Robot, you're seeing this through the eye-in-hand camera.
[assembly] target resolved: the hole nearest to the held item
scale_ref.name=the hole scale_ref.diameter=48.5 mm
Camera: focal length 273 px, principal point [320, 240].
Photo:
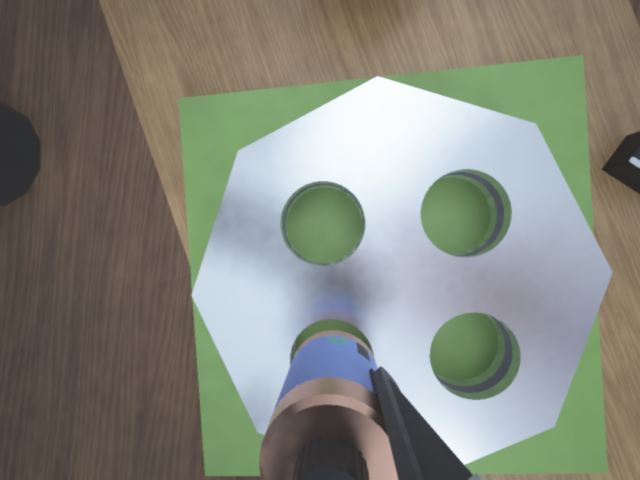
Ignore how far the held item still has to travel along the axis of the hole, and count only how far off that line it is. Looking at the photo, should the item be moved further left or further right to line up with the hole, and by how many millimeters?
Further left, 1 mm

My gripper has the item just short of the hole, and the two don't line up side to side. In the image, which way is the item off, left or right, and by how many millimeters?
Right, 1 mm
